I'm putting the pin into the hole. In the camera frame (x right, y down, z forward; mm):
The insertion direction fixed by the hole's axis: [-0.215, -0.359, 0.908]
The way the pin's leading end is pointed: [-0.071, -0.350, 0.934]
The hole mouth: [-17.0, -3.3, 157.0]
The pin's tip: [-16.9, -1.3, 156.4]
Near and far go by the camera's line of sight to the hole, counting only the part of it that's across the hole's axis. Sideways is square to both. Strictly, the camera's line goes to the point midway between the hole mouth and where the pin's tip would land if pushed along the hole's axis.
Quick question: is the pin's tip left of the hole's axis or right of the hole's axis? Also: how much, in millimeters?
left, 0.7 mm
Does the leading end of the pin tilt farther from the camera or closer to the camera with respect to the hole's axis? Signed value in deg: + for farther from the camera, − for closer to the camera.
+3
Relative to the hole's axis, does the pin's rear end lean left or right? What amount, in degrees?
left, 8 degrees
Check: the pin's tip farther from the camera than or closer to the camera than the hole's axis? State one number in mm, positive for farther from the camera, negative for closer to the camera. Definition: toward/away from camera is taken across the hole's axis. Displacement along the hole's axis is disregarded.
+1.5
